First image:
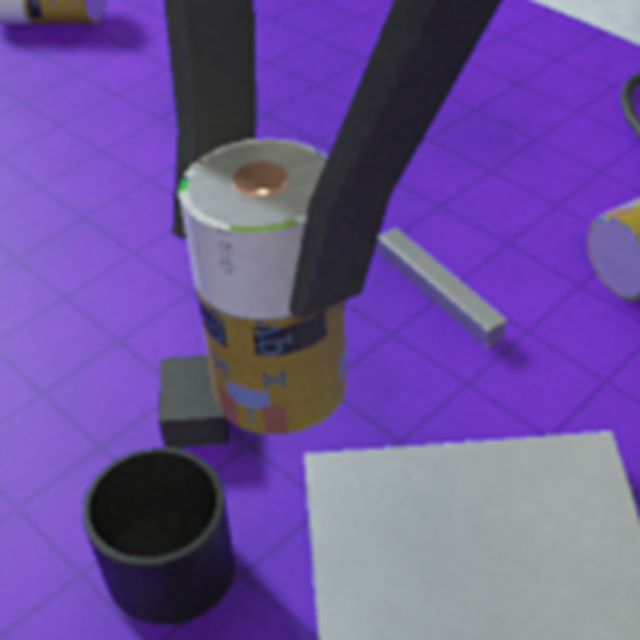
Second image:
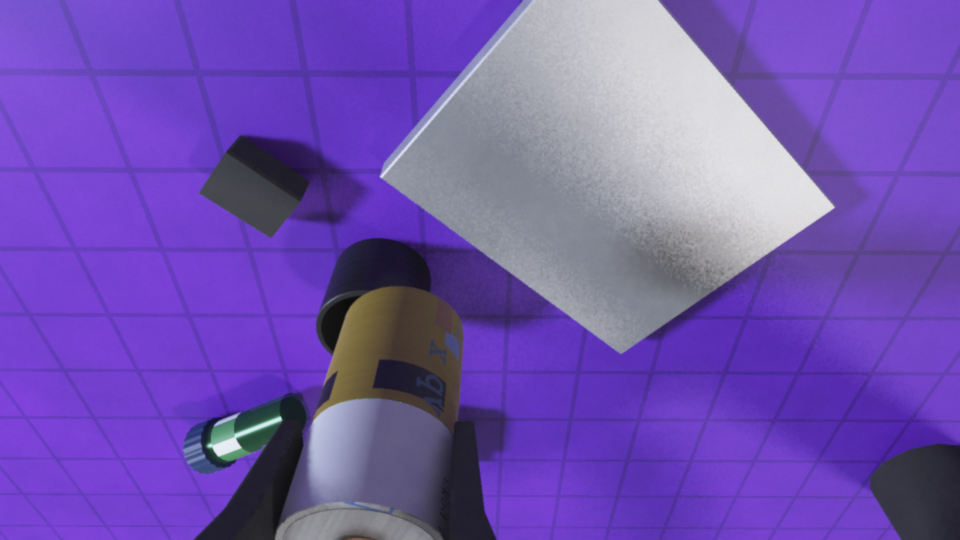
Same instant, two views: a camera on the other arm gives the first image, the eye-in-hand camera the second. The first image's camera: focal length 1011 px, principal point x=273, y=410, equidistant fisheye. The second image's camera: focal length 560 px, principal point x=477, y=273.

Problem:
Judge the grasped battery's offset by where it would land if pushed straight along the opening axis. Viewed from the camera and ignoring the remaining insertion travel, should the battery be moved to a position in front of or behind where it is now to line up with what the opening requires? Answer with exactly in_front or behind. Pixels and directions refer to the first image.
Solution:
in_front
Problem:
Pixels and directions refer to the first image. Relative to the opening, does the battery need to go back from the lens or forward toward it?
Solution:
Forward toward the lens, 3.4 mm.
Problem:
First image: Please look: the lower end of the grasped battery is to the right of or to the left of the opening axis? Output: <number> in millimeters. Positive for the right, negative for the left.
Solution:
37.4
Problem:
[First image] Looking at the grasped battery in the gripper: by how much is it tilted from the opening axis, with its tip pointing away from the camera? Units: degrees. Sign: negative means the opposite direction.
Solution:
-1.2
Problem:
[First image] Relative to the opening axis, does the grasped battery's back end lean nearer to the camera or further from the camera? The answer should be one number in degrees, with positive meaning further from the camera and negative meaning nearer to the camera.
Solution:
1.2
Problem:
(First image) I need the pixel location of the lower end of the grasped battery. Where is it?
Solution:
x=280, y=384
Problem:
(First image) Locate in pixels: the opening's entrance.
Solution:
x=152, y=502
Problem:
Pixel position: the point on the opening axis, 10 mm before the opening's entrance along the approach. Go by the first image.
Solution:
x=146, y=480
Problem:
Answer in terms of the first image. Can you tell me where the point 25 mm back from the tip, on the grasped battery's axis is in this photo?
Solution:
x=272, y=309
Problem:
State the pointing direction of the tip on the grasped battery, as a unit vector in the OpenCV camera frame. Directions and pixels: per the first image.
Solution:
[0.07, 0.66, 0.74]
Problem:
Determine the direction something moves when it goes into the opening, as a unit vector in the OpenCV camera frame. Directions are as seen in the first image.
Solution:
[0.06, 0.65, 0.76]
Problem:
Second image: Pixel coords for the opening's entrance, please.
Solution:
x=370, y=333
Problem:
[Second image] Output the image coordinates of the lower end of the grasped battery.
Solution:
x=404, y=332
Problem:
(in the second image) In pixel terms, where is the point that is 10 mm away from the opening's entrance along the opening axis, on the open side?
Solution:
x=366, y=353
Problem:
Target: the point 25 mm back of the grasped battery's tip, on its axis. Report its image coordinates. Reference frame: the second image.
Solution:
x=390, y=403
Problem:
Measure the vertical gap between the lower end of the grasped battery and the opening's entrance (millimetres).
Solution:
34.7 mm
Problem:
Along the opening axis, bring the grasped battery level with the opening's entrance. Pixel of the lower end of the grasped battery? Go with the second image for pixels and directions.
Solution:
x=415, y=259
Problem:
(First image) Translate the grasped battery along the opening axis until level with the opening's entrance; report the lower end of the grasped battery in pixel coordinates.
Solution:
x=287, y=470
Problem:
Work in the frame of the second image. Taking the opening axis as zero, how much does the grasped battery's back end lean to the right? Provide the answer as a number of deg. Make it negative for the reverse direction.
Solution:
-1.4
